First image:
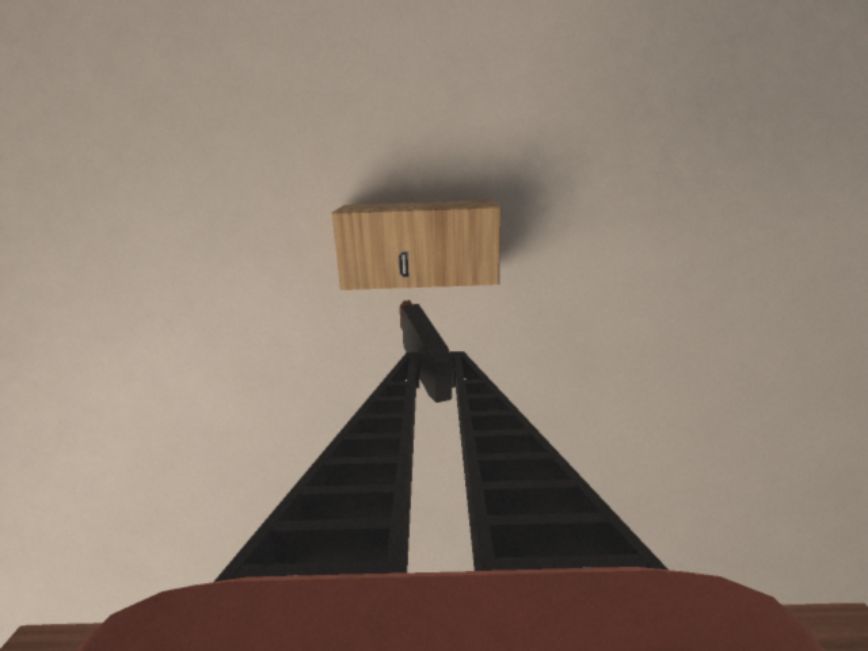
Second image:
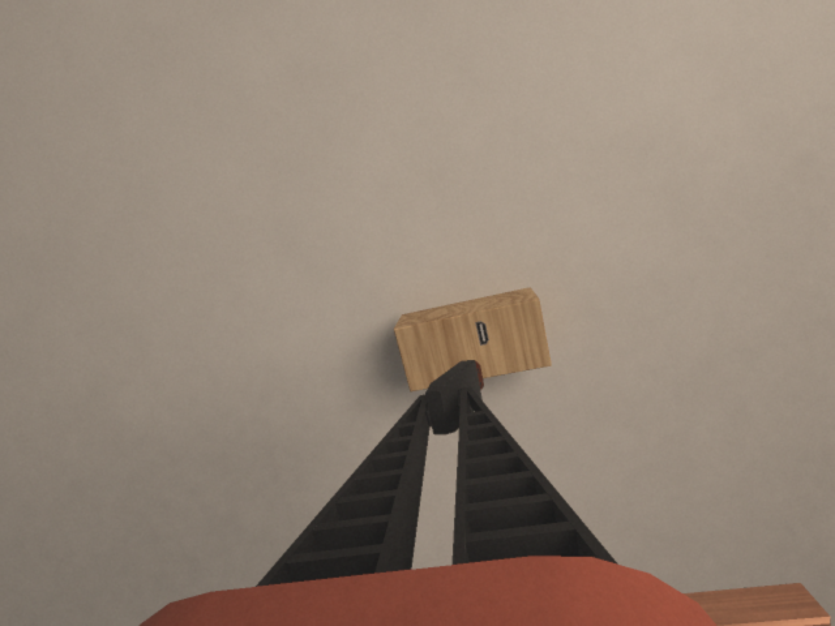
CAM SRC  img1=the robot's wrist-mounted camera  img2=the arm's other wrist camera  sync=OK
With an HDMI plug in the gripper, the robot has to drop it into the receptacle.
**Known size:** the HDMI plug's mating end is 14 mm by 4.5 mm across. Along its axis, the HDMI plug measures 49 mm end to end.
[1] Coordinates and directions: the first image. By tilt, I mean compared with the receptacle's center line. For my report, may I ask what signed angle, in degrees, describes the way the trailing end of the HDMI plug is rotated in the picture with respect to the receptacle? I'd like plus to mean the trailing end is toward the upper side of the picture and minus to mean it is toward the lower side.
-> -8.0°
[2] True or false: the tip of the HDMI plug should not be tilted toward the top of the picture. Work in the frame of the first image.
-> True
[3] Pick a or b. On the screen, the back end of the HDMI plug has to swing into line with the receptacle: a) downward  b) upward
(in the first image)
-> b
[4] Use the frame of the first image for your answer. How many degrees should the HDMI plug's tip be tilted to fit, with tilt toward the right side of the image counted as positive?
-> 17.9°
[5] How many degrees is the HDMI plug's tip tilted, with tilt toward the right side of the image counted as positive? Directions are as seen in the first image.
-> -17.9°
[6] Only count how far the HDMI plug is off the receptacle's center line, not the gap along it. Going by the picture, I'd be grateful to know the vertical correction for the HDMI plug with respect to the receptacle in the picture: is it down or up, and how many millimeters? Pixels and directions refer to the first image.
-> Up, 3.6 mm
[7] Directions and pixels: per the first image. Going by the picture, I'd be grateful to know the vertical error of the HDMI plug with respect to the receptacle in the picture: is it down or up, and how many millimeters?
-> Down, 3.6 mm
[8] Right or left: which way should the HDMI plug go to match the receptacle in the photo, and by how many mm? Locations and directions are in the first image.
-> Left, 4.4 mm
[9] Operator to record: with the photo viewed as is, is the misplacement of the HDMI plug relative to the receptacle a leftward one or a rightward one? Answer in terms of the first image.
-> Rightward
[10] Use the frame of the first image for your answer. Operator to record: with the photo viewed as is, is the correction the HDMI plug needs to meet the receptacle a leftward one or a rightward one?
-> Leftward
